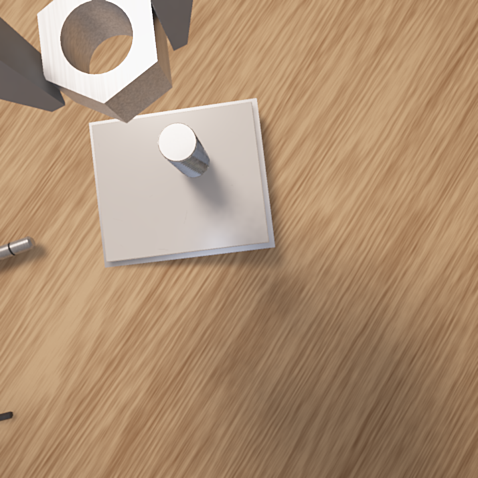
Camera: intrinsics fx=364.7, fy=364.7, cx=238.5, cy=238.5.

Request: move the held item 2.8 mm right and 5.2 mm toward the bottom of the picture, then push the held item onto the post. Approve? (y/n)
Yes. It's already straight, so go ahead.
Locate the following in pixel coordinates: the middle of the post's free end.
(177, 142)
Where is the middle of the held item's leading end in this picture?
(120, 67)
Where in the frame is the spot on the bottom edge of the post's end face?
(177, 160)
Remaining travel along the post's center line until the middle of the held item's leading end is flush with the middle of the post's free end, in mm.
49.1 mm
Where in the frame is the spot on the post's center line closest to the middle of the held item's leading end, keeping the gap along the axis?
(131, 86)
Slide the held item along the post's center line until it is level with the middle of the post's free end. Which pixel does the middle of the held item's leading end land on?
(170, 129)
